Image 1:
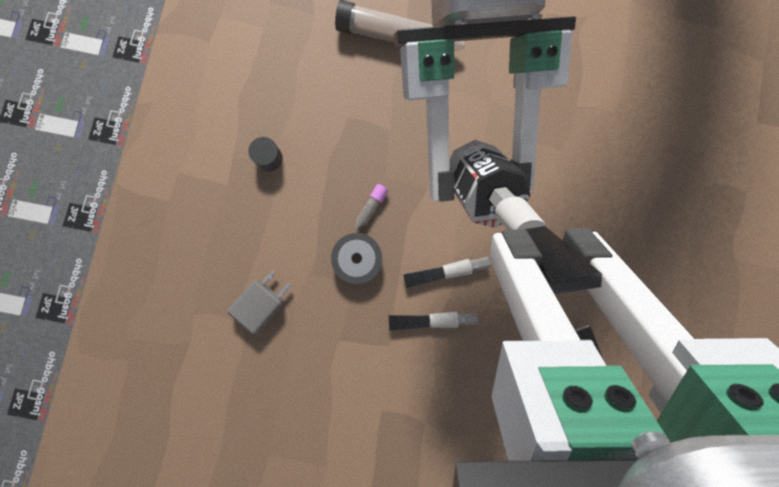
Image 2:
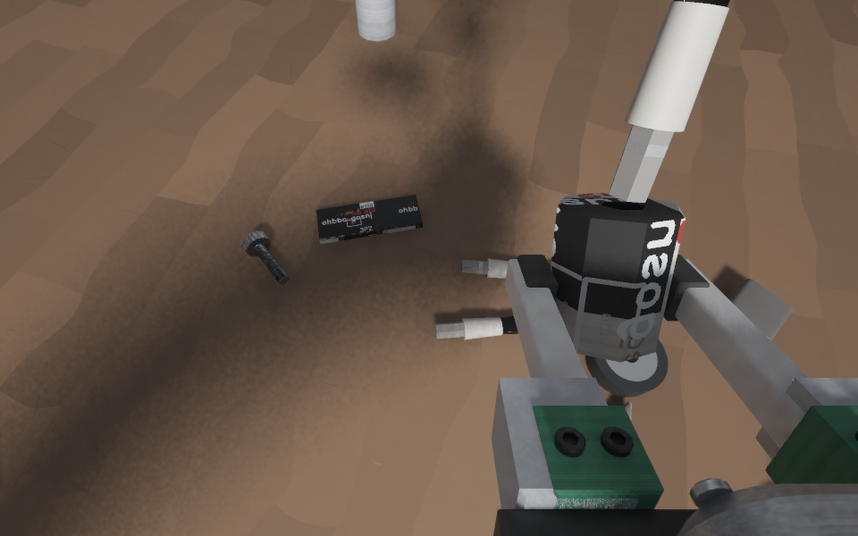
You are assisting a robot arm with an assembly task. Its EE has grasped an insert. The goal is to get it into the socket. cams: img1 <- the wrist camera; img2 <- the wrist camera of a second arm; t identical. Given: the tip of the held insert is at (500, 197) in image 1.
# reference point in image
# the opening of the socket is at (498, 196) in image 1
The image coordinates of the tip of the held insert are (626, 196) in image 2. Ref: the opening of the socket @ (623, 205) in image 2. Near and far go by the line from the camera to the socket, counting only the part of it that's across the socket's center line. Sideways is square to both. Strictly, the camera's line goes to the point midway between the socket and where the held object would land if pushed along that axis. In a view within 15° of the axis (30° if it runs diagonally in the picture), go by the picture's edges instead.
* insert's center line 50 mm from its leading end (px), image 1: (536, 237)
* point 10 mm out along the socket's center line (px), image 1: (506, 205)
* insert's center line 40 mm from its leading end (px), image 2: (689, 30)
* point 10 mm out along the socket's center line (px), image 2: (629, 169)
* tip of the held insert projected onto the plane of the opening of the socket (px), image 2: (625, 206)
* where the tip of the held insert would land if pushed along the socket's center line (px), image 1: (498, 194)
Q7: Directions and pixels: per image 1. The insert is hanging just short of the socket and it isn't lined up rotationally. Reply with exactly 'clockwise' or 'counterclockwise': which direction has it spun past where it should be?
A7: counterclockwise
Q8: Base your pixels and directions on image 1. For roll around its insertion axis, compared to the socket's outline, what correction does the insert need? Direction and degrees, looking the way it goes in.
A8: Clockwise 7°
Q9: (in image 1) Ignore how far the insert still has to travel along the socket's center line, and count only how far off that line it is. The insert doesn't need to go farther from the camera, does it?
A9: Yes, it does.
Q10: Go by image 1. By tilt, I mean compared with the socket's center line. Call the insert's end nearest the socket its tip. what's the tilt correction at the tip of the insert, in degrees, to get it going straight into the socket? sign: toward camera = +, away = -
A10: +12°
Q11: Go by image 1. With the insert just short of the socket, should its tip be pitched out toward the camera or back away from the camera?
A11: Out toward the camera
